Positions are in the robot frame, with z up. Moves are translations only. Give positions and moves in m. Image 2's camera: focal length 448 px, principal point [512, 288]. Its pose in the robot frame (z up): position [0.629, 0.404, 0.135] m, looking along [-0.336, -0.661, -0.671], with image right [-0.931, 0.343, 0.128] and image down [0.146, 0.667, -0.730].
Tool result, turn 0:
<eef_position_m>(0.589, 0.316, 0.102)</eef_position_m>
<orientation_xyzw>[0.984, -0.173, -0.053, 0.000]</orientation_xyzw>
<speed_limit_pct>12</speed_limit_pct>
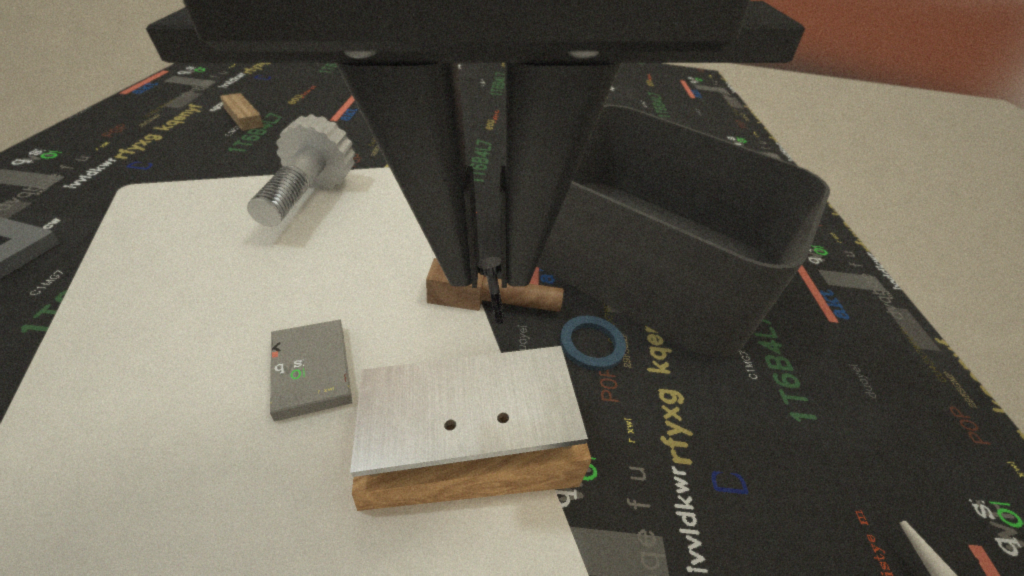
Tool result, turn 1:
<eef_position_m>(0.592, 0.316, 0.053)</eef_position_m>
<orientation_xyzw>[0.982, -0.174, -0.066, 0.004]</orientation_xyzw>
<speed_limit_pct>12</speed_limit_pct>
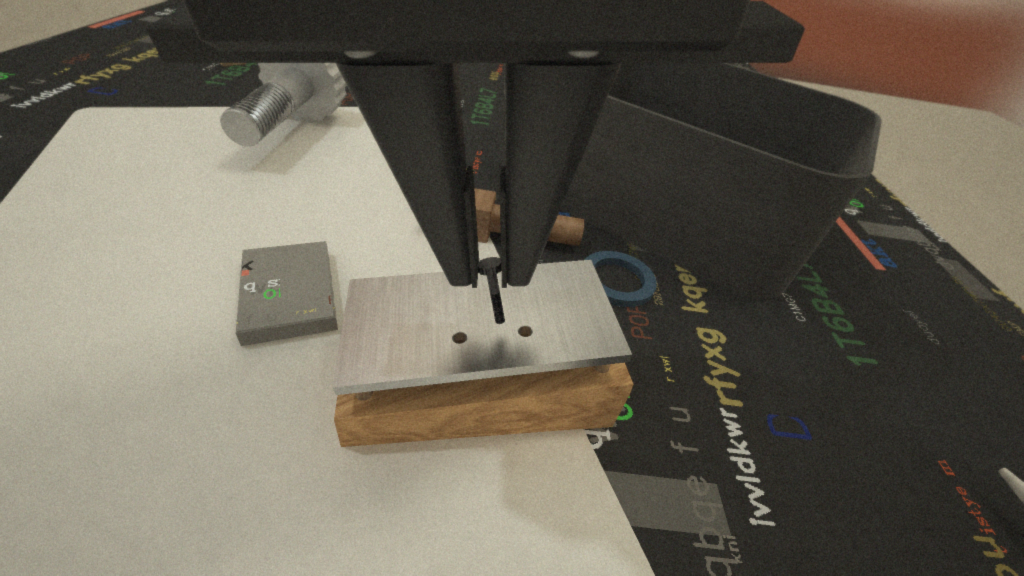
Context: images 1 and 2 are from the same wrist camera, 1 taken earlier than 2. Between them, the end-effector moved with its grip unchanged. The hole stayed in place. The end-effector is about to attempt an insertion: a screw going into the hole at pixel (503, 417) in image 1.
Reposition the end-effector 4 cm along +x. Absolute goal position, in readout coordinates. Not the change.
(0.632, 0.316, 0.053)
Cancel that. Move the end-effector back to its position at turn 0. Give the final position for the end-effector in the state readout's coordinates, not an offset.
(0.589, 0.316, 0.102)
